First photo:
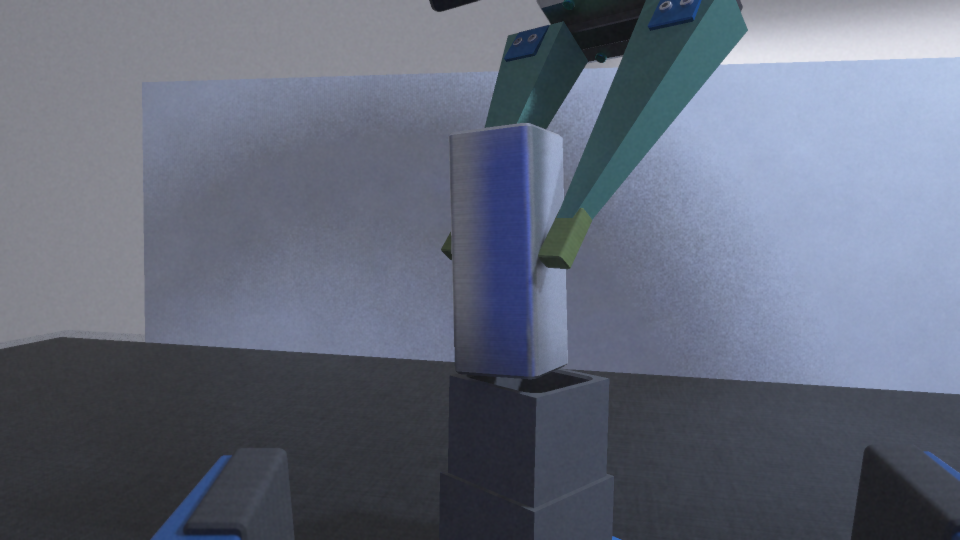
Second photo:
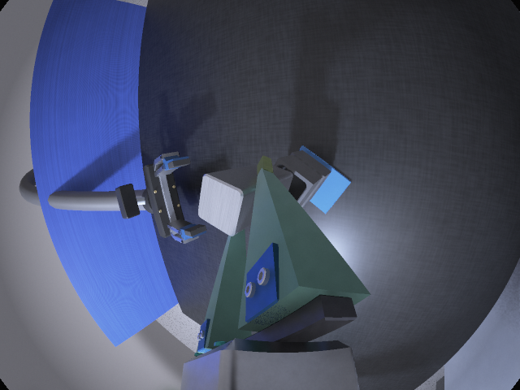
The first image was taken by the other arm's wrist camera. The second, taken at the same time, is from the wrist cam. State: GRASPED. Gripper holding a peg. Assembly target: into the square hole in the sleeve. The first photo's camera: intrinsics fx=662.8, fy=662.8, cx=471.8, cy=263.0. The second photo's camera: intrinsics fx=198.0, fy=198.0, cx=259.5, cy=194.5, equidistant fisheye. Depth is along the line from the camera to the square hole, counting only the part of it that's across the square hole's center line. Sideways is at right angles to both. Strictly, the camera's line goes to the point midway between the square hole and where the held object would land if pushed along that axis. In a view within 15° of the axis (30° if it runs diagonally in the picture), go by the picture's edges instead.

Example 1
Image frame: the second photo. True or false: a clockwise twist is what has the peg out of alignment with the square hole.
False
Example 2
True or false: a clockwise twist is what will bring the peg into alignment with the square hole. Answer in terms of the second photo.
True
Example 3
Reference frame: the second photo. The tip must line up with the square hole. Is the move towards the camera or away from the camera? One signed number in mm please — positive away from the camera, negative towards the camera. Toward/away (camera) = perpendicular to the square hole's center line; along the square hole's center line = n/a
-4.7
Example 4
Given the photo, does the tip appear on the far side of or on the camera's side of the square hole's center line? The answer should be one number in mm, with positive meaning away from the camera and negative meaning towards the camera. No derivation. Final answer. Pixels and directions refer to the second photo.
4.7
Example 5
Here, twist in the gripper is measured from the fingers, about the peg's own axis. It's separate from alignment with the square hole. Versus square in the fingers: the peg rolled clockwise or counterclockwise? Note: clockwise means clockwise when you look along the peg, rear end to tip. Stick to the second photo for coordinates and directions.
Counterclockwise
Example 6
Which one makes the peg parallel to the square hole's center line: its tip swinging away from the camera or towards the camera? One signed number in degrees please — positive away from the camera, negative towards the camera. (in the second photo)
-3
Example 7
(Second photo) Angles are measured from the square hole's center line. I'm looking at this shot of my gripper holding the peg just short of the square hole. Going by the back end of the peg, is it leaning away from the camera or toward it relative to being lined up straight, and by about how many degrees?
Toward the camera, 3°
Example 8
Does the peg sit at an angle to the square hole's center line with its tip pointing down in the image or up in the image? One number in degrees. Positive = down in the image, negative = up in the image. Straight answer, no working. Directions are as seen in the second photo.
2
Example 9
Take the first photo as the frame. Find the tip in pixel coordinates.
(512, 369)
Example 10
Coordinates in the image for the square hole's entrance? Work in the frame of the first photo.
(529, 376)
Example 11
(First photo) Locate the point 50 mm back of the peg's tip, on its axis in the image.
(508, 225)
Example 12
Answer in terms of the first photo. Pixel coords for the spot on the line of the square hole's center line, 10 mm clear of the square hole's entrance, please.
(530, 349)
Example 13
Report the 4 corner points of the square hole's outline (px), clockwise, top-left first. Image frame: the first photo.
(463, 375), (524, 363), (595, 378), (535, 393)
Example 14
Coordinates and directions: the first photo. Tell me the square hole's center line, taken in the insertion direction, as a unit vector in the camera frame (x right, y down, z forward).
[-0.02, 1.00, 0.06]
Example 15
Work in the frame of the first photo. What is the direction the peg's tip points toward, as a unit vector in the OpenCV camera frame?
[0.03, 1.00, 0.01]
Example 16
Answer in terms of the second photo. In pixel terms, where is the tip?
(274, 183)
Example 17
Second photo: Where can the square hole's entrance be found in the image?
(284, 187)
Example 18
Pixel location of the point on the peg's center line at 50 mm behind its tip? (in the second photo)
(245, 194)
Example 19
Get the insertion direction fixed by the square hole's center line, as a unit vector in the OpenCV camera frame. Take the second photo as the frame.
[0.51, -0.26, 0.82]
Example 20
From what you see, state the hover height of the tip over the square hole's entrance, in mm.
4.1 mm
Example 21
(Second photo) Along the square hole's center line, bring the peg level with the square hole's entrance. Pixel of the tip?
(276, 182)
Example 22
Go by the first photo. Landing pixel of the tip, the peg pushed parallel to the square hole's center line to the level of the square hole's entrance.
(512, 381)
